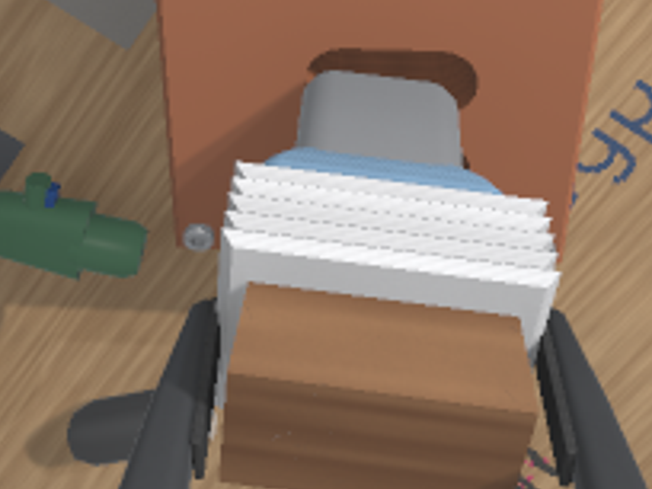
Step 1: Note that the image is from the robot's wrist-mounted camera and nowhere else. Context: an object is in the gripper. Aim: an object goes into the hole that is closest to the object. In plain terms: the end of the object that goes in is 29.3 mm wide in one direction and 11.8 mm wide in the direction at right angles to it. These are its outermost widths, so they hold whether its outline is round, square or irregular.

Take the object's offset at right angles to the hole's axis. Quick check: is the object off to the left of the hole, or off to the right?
It's off to the left.

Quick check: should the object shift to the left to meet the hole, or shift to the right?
It should shift to the right.

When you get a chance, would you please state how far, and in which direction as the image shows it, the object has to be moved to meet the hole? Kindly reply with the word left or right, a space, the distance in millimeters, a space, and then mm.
right 2 mm

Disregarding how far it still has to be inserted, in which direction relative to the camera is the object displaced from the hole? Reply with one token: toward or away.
away

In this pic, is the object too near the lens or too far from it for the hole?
Too far

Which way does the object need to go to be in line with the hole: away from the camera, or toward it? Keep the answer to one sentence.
It needs to go toward the camera.

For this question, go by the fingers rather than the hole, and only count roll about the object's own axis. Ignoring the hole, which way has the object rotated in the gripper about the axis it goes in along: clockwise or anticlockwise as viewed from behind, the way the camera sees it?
clockwise

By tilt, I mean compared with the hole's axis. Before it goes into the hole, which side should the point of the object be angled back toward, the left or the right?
It should be angled back toward the left.

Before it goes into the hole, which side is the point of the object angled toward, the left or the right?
It's angled toward the right.

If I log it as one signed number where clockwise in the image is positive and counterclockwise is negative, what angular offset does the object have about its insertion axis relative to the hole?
5°

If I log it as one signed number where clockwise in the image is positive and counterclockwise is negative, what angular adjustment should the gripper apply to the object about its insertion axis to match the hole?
-5°

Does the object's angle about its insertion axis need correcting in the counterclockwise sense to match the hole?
Yes.
